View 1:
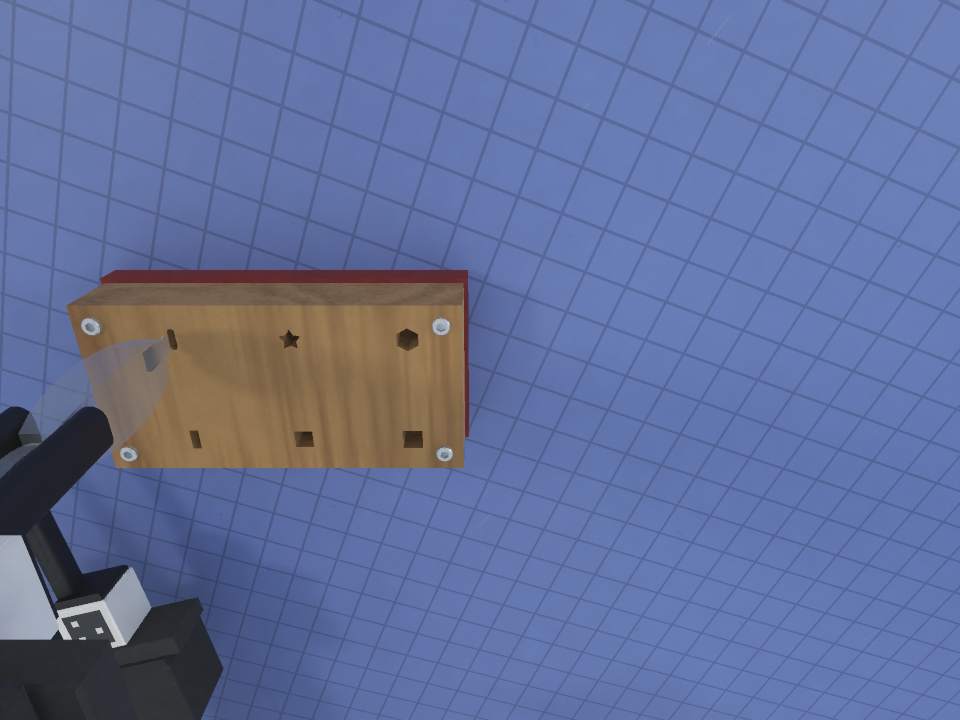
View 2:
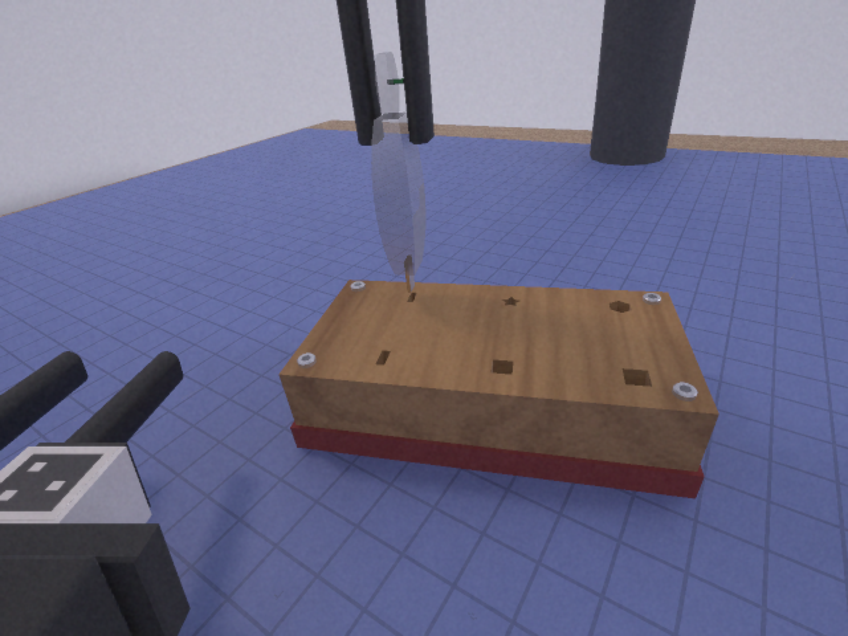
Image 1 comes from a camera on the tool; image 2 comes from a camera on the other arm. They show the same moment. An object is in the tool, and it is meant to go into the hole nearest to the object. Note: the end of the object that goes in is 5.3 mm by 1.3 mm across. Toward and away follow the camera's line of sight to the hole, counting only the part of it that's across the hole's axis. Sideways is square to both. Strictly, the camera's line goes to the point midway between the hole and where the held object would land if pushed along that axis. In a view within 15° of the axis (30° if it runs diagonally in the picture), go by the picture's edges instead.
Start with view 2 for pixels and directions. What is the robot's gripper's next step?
It's lined up and straight, so guide it straight in.
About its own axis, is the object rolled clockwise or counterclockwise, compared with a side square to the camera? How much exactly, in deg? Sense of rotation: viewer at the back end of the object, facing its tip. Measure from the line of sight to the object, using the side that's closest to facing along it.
Can't tell exactly from this view: somewhere between 41.0 degrees clockwise and 3.0 degrees clockwise. I'd look again from closer, or from another side.
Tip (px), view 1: (166, 344)
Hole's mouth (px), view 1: (172, 339)
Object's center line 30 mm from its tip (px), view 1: (103, 401)
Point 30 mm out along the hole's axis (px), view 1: (111, 394)
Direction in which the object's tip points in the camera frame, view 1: [0.00, -0.44, 0.90]
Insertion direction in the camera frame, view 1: [0.00, -0.44, 0.90]
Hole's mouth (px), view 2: (412, 297)
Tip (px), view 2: (411, 288)
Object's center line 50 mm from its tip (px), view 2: (391, 117)
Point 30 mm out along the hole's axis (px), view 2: (401, 205)
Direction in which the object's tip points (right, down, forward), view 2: [0.08, 0.83, 0.55]
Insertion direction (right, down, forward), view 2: [0.08, 0.83, 0.55]
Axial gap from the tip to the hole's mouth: 0.0031 m
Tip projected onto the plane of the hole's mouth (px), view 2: (412, 297)
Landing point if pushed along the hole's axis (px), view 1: (172, 339)
